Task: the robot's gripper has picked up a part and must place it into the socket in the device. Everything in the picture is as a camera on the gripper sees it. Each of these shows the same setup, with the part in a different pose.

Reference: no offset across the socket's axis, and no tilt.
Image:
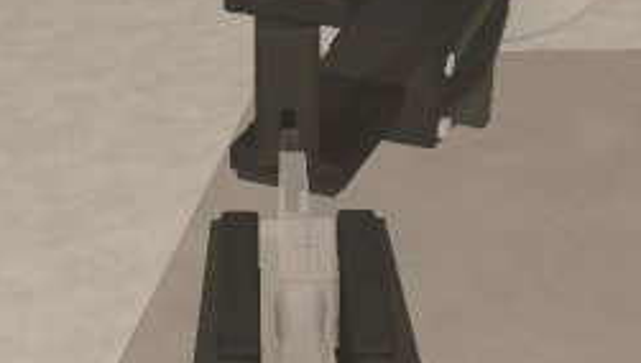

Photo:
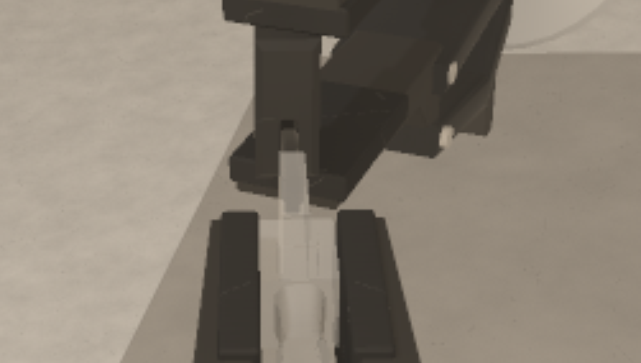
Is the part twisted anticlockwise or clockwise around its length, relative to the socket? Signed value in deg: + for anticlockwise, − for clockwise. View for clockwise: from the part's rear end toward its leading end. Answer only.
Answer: 0
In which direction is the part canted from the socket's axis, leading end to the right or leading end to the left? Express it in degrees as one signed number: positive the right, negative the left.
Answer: 0
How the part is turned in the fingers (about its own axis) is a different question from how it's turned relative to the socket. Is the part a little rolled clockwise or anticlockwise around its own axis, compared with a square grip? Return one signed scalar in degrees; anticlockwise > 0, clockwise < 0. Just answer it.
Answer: 0
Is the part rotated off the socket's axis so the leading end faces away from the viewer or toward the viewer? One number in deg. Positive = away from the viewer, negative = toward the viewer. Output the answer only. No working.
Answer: 0
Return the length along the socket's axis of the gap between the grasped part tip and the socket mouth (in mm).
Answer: 2.7

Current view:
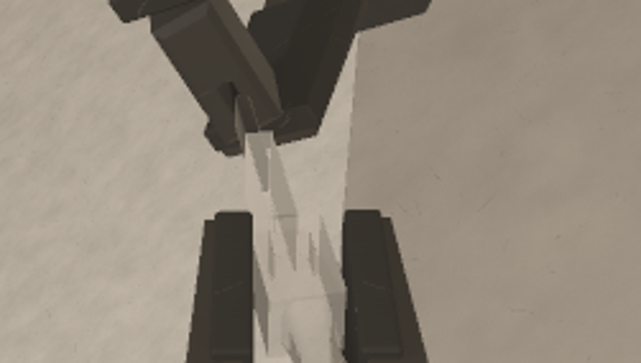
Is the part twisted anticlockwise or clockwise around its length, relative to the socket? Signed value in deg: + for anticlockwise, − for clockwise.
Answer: -29
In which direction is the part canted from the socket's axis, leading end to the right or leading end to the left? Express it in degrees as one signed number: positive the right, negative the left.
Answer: -5
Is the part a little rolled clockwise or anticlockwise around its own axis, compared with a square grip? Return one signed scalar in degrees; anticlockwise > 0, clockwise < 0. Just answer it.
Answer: -1
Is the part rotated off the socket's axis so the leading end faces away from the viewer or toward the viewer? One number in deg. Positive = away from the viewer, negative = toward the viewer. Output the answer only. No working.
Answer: -6
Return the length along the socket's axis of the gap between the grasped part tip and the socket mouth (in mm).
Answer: 6.7

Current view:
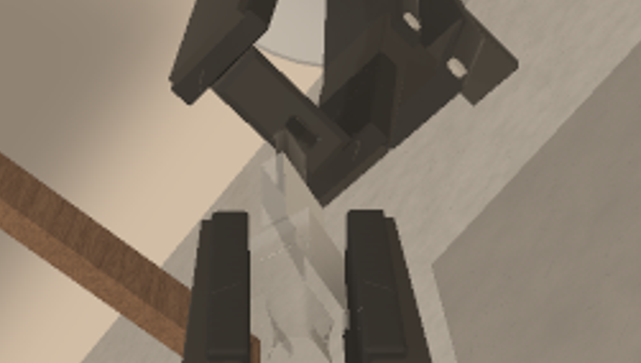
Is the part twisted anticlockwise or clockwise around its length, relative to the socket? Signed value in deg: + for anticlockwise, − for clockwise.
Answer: -13
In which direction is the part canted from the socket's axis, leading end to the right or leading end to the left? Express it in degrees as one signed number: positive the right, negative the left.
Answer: 6
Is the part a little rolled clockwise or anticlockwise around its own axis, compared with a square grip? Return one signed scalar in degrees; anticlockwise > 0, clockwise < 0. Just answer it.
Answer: 32
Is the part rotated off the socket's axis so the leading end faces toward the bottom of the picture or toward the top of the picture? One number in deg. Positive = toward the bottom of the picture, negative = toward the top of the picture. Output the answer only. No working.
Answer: -19
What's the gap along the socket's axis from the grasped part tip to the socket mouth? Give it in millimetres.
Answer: Can't tell exactly from nearly end-on: probably 17 to 45 mm. A look from the side would help.

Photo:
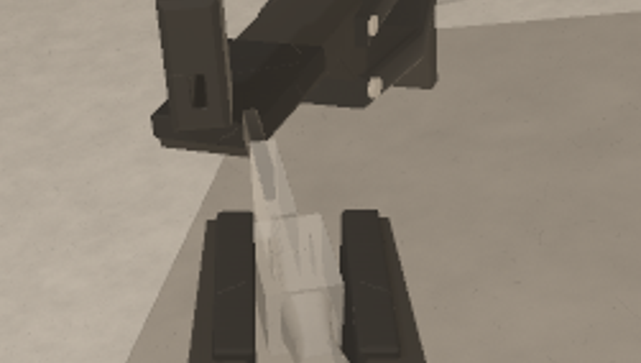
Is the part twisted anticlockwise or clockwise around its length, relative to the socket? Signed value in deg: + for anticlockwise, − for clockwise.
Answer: -1
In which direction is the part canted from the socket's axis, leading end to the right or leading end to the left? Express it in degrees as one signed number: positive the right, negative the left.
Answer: -9
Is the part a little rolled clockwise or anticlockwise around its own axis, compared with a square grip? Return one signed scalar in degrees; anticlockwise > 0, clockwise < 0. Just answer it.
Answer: 3
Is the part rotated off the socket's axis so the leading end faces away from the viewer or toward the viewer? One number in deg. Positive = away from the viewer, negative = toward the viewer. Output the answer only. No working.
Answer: -6
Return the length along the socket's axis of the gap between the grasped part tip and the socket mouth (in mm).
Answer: 21.1

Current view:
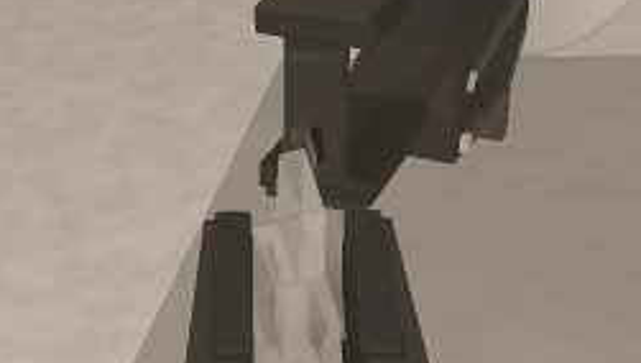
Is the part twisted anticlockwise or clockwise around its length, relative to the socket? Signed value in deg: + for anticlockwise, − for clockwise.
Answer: 17
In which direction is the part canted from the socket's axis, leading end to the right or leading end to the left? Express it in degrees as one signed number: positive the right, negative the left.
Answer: 3
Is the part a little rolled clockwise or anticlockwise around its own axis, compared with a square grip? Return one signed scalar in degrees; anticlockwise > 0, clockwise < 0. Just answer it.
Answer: 17
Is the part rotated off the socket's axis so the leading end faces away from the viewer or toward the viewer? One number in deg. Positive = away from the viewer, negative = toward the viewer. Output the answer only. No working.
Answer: -1
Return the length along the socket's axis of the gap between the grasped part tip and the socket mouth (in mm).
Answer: 10.5

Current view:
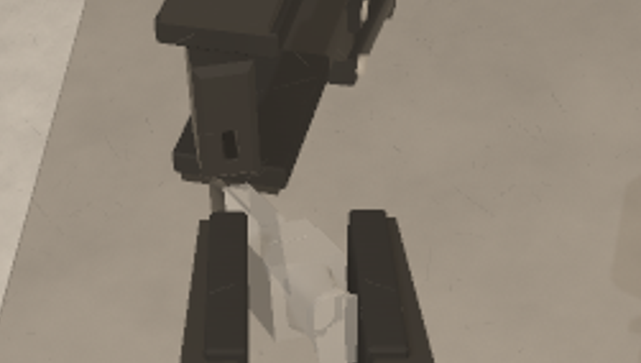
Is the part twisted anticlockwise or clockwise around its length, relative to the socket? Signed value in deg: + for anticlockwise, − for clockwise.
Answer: -3
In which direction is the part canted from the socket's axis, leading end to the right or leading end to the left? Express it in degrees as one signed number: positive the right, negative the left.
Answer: -12
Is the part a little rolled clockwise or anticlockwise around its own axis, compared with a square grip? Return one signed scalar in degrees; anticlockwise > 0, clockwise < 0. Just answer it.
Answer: 4
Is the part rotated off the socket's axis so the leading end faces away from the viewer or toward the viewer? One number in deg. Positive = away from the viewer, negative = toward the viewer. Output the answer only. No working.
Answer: 24
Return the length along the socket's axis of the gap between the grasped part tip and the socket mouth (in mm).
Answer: 17.0

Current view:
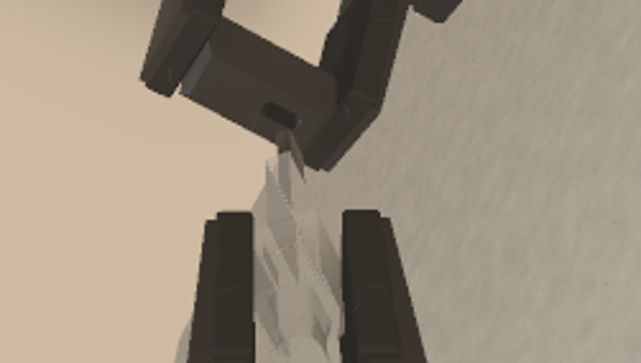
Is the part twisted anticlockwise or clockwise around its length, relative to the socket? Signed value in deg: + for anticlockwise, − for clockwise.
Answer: -37
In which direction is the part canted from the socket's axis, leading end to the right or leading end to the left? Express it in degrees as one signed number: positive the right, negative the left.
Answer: -2
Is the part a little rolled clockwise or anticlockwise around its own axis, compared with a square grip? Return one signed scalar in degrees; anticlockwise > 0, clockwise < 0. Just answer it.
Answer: 23
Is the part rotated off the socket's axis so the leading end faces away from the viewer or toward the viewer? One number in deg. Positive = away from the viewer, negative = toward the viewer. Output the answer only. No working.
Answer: -2
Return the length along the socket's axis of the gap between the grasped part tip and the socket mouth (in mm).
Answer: 10.4
